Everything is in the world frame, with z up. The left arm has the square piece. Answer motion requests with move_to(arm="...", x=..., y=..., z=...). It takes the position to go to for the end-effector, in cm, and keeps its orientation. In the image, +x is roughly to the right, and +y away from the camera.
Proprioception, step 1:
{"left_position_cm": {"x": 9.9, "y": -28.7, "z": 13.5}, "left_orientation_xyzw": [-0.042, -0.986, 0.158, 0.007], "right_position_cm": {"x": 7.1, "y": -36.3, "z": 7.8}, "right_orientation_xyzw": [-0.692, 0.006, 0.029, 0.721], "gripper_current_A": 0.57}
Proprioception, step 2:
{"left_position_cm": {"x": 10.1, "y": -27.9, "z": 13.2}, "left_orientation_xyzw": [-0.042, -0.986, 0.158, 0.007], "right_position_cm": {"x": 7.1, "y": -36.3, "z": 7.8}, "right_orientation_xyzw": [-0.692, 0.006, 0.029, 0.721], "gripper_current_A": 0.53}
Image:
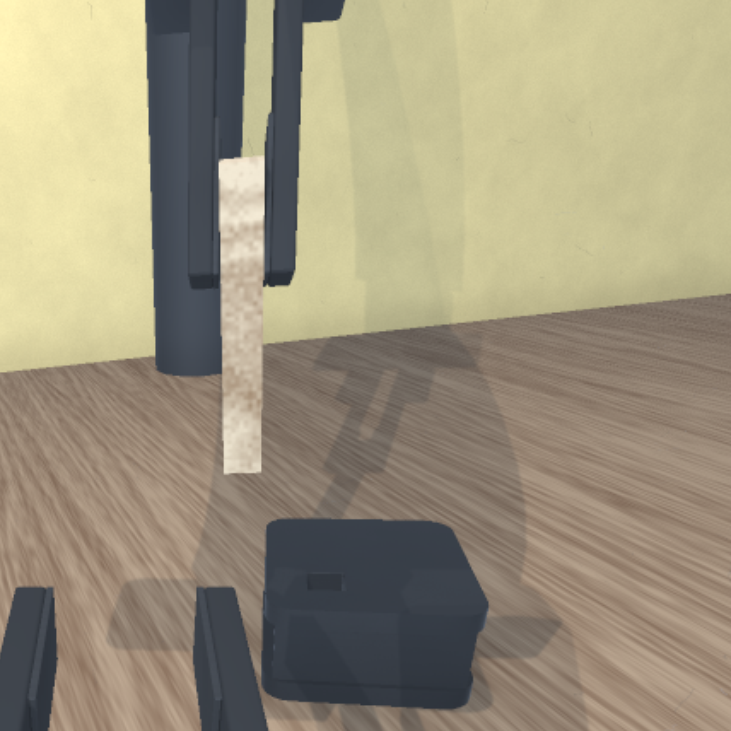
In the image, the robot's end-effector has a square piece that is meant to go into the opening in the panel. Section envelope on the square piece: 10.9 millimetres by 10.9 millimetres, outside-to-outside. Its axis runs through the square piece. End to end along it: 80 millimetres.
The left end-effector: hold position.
move_to(arm="left", x=10.1, y=-27.9, z=13.2)
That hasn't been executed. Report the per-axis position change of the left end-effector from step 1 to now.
{"x": 0.2, "y": 0.8, "z": -0.3}
